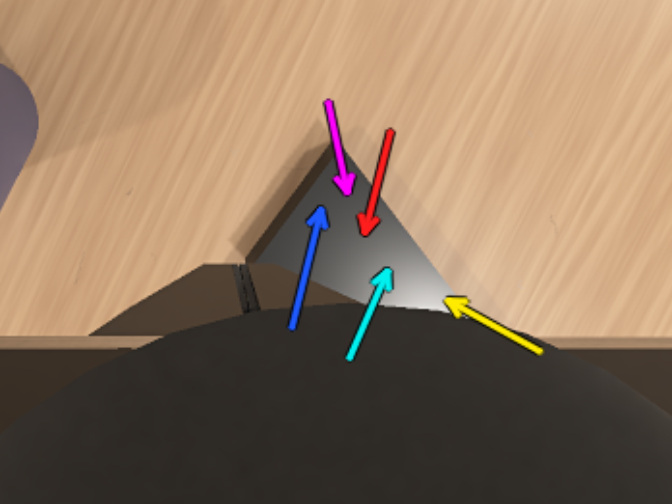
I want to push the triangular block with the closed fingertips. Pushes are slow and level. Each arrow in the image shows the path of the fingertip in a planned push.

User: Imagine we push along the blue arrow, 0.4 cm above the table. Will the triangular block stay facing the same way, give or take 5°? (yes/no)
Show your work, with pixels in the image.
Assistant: The push goes from [292, 327] to [321, 209].
In the image, it goes mostly up.
The center of mass is at [360, 253]. Projected to the push's height, it's at [358, 249].
The push's line passes left of the center of mass.
Pushing up, left of the center of mass, turns it clockwise.
Answer: no
